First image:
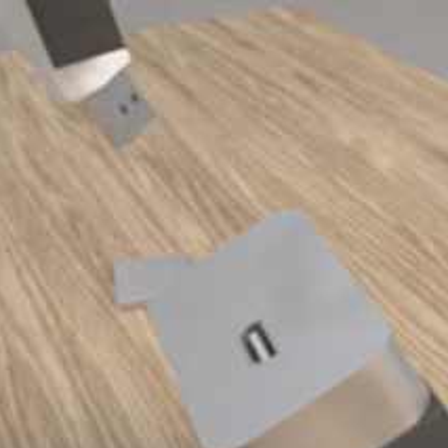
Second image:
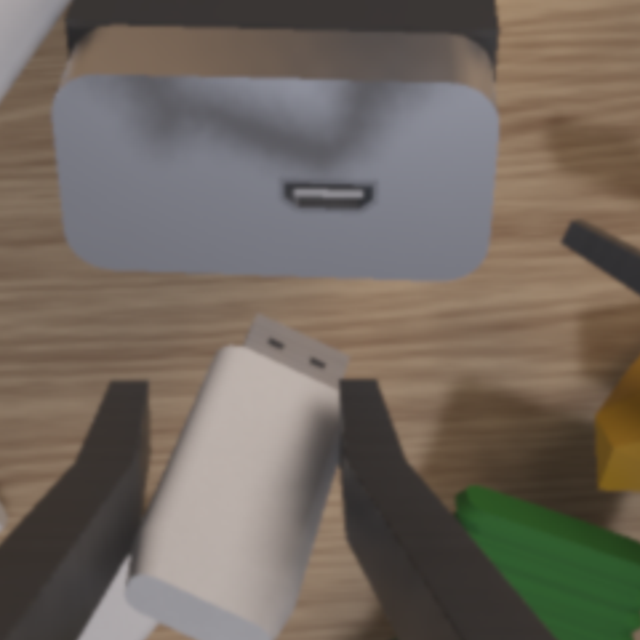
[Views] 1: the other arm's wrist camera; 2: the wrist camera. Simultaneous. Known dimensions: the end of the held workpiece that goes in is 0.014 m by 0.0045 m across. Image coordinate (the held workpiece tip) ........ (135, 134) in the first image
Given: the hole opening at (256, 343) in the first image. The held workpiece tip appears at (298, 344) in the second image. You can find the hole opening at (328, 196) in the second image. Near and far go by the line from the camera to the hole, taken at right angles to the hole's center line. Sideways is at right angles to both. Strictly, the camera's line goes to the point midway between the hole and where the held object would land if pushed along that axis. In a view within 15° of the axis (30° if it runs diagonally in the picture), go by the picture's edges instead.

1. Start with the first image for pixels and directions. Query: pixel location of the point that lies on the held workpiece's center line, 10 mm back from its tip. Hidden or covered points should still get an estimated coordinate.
(94, 77)
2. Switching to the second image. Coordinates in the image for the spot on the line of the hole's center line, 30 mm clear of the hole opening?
(320, 313)
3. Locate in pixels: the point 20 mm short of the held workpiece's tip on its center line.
(261, 445)
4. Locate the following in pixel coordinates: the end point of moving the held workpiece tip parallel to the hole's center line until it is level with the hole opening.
(312, 174)
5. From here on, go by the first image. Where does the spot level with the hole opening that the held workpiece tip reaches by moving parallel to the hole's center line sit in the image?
(271, 325)
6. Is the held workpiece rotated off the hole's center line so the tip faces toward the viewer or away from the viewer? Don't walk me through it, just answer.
toward
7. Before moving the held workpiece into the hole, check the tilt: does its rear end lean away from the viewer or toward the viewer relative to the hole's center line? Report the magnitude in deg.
10.6 degrees away
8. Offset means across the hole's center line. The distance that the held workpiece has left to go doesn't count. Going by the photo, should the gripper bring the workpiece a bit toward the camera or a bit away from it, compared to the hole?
A bit toward the camera, 2.4 mm.
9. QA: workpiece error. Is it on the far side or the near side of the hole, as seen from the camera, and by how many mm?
Far side, 2.4 mm
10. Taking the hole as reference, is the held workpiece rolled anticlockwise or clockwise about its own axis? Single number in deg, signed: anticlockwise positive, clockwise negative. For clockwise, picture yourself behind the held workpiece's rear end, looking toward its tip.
-21.1
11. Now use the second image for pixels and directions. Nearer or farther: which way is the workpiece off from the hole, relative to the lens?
Nearer
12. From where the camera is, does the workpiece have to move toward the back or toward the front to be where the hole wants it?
back
